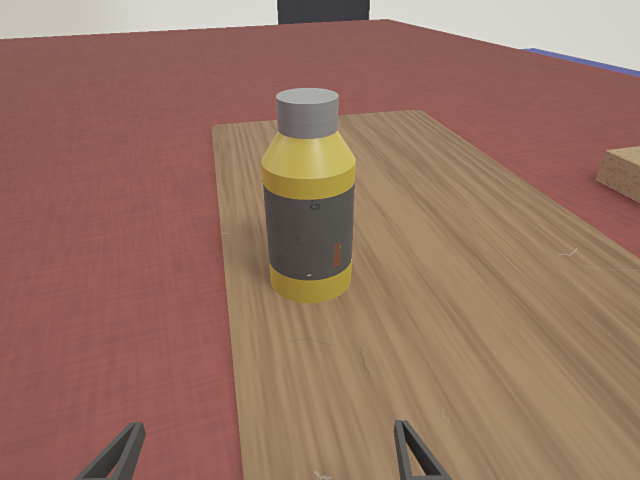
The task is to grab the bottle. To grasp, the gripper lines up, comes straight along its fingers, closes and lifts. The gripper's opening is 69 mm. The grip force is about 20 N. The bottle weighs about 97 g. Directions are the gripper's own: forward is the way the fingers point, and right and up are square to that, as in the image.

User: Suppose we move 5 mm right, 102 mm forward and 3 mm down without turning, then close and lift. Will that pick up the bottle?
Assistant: No
